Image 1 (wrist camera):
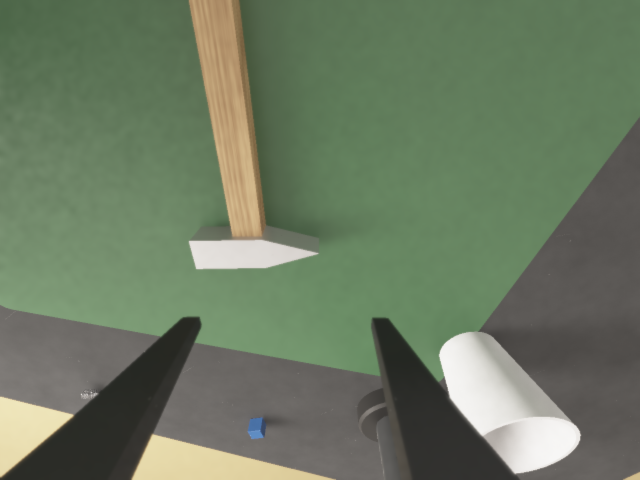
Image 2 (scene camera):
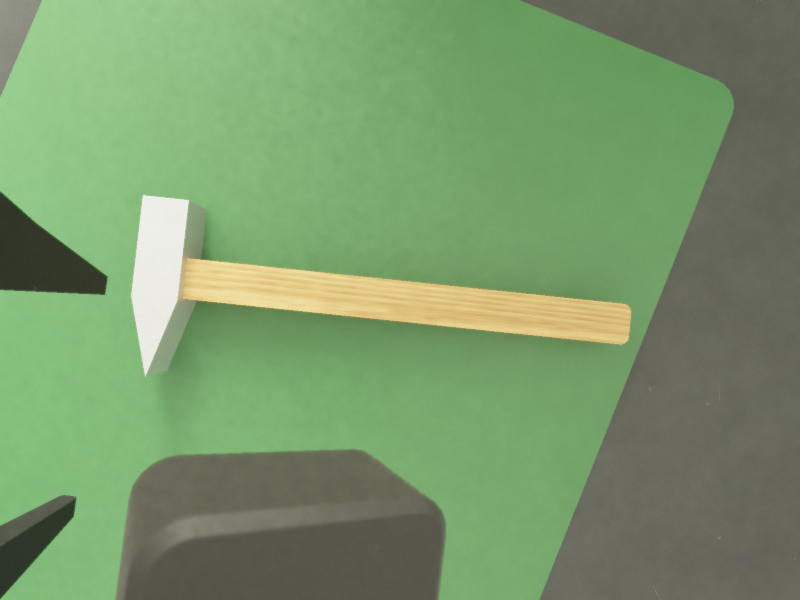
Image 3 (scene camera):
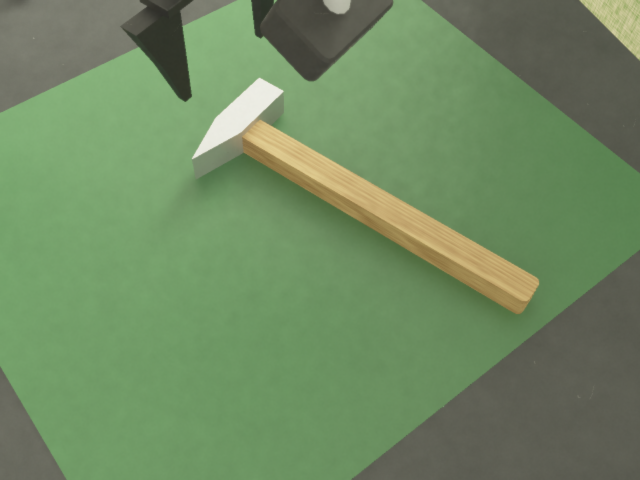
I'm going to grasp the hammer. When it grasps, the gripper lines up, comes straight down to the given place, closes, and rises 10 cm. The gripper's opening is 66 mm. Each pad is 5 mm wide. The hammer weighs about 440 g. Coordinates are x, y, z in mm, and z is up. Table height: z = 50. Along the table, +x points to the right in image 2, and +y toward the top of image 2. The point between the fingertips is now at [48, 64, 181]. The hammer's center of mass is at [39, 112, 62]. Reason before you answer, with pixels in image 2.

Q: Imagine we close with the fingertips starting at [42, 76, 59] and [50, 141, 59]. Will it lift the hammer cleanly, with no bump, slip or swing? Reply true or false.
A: Open fingertips: [209, 338] and [224, 224]
Their height above the table: 9 mm
Way in: clear.
The fingers overlap it by 9 mm from their tips.
Width at the pads: 22 mm
Once gripped, the pads press on it head-on.
Weight: about 440 g
Center of mass: [203, 275], 9 mm horizontally from the middle of where it's gripped
The pads can hold that.
Answer: true
